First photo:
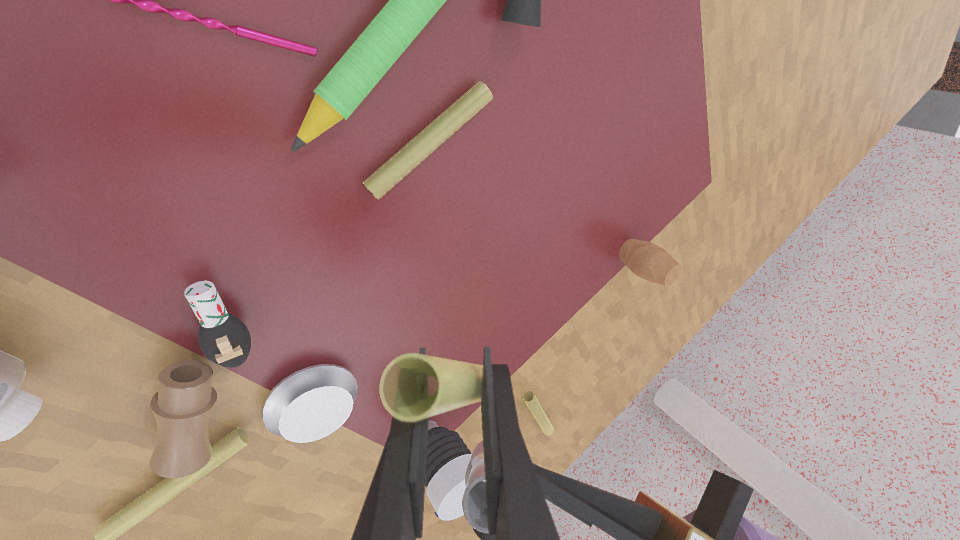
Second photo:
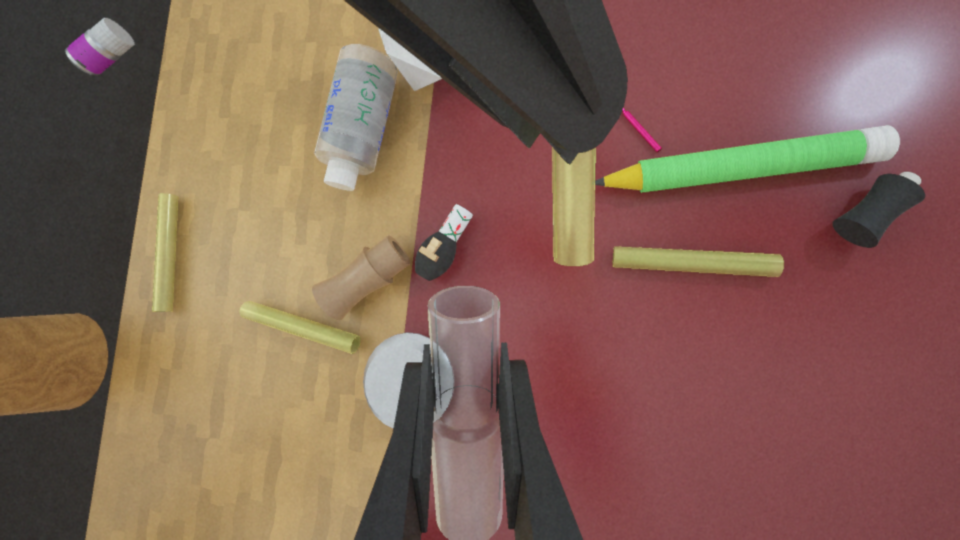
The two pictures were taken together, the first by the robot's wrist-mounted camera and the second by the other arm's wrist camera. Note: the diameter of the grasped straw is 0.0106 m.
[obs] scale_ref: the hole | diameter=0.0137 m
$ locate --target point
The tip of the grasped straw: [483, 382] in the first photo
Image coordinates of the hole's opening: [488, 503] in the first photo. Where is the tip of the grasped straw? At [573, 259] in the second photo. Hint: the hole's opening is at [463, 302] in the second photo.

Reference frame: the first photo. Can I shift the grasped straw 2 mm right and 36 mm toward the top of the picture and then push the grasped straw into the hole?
No. That move goes the wrong way. Tilt the grasped straw's back end 7 deg right, pivoting on its tip. Shift the grasped straw 2 mm right and 36 mm toward the bottom of the picture. Then slide it straight in.
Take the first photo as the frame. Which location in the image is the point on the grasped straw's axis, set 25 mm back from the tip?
[469, 383]
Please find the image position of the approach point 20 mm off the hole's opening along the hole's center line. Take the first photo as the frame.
[487, 524]
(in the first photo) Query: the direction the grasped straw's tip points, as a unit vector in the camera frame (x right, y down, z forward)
[0.15, 0.24, 0.96]
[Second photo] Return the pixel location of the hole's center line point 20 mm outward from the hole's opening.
[461, 219]
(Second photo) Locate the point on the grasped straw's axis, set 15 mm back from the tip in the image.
[573, 204]
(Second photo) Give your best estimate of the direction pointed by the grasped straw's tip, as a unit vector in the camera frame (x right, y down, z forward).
[0.07, 0.93, 0.35]
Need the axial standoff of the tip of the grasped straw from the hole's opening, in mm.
1 mm
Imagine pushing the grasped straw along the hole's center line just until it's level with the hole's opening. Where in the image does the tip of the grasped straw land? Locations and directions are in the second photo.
[573, 261]
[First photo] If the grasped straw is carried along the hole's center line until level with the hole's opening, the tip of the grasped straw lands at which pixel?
[483, 382]
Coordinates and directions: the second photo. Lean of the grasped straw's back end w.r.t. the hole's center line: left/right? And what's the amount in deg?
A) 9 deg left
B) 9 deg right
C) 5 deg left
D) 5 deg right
C
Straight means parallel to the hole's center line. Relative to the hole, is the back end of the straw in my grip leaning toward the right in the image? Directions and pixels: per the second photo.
No
